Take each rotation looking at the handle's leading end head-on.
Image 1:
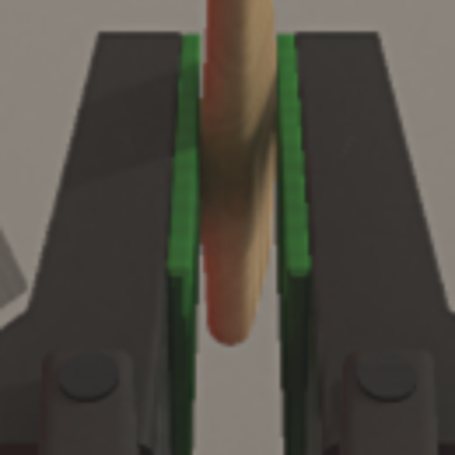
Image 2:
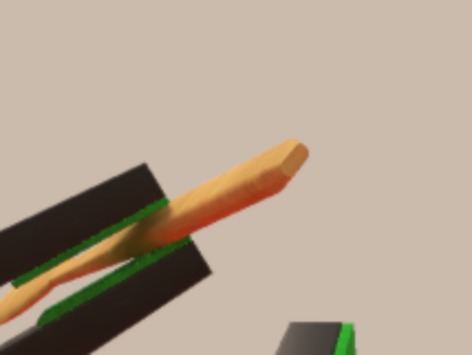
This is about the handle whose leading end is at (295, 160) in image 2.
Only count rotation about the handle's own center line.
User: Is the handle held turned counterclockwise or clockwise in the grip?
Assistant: Counterclockwise
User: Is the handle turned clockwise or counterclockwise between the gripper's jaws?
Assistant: Counterclockwise
